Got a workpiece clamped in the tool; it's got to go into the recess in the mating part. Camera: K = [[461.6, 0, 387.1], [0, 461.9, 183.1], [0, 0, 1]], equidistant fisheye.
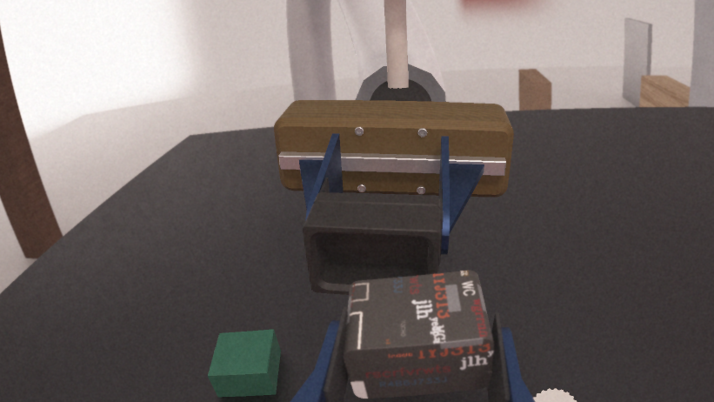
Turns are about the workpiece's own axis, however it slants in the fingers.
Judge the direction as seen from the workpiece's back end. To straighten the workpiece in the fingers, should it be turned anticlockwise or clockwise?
clockwise
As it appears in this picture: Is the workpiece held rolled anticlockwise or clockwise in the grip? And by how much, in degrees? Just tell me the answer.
anticlockwise, 6°
